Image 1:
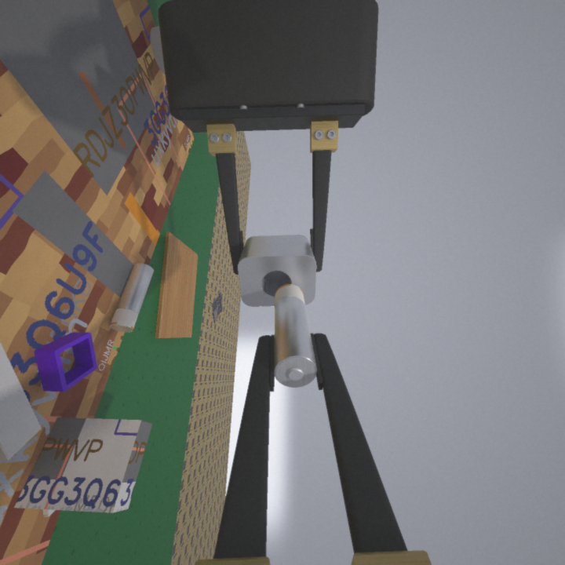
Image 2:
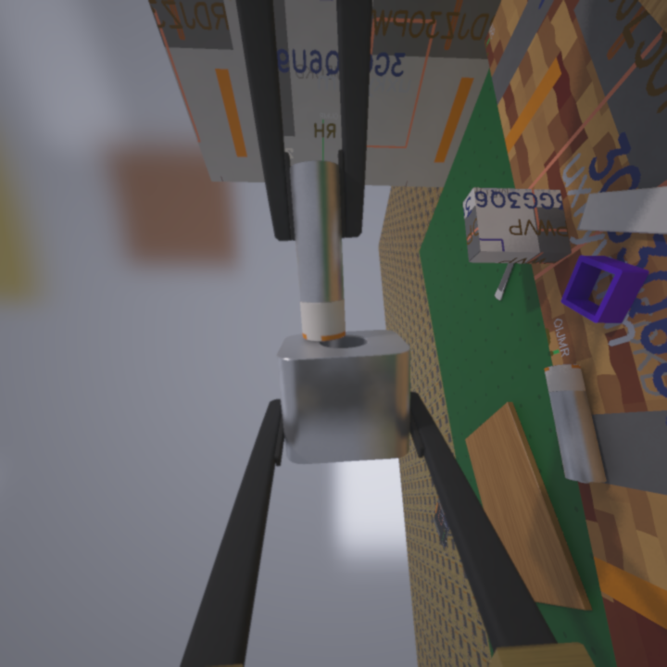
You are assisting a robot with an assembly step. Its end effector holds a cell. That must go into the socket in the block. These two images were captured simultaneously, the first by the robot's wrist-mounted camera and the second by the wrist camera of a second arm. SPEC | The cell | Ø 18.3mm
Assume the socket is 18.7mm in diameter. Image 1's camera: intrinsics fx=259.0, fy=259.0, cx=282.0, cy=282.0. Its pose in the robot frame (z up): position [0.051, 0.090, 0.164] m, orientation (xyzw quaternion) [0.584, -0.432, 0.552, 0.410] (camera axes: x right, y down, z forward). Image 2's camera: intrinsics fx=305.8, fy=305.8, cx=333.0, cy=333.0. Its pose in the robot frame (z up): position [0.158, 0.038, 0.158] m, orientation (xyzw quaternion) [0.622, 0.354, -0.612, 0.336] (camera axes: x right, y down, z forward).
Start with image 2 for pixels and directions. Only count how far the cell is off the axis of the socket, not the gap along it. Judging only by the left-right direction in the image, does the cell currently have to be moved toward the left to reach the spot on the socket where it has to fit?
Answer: No
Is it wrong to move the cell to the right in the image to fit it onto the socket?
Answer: No
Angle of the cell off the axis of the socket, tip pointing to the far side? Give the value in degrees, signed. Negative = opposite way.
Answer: 1
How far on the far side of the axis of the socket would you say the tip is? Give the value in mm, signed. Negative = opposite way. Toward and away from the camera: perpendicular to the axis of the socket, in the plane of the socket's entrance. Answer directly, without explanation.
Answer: 8.5
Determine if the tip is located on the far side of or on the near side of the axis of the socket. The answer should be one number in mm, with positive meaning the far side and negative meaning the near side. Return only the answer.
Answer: 8.5
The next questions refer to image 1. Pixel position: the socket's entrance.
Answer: (276, 284)
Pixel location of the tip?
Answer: (289, 296)
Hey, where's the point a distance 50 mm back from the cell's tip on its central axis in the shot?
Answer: (293, 348)
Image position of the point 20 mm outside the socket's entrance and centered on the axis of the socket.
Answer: (276, 301)
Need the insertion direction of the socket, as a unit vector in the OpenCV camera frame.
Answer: [-0.02, -0.46, 0.89]
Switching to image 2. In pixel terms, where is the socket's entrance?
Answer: (344, 341)
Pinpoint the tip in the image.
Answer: (324, 335)
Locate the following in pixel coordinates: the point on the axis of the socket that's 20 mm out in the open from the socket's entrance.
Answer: (341, 290)
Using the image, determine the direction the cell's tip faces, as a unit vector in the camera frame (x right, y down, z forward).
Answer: [0.05, 0.97, 0.25]
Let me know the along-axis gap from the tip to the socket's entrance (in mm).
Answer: 0.5 mm
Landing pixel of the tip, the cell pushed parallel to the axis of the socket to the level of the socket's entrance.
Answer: (324, 336)
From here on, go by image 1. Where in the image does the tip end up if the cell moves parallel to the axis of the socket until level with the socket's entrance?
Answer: (289, 295)
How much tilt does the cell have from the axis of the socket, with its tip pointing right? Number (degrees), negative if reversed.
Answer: 0
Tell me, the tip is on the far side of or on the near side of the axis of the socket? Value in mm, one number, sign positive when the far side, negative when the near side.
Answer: 8.7
